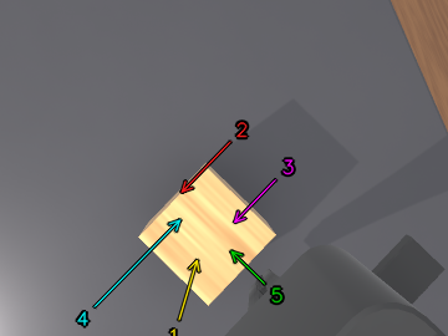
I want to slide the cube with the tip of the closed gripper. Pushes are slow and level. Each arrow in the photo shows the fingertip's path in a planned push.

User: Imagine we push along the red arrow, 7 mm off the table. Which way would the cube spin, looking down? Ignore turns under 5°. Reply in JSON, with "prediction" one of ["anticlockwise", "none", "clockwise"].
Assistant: {"prediction": "anticlockwise"}
